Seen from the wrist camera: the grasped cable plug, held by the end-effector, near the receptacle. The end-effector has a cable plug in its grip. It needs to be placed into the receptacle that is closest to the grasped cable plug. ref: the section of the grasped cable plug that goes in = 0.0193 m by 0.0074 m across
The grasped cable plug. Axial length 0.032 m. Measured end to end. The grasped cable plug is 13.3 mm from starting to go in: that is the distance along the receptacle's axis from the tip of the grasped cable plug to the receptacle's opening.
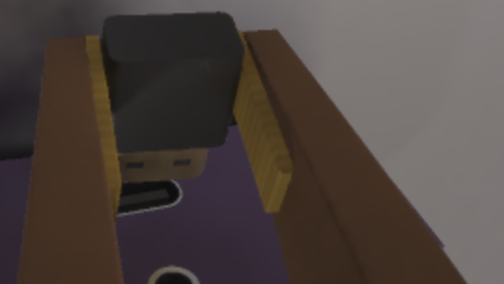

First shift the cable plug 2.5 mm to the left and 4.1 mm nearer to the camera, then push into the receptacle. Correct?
No. That move goes the wrong way. Swing the cable plug's tail end 2.2 deg to the right and 3.8 deg further from the camera, pivoting on its tip. Roll it 11.8 deg anticlockwise, as seen from its tail end. Shift the cable plug 2.5 mm to the left and 4.1 mm further from the camera. Then push it straight in.
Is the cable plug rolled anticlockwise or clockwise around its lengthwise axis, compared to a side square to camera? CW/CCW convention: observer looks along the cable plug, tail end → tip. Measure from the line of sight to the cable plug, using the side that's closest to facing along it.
anticlockwise
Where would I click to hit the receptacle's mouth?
(132, 196)
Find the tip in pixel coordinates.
(152, 167)
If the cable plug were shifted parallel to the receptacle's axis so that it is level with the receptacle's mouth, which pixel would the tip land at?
(141, 213)
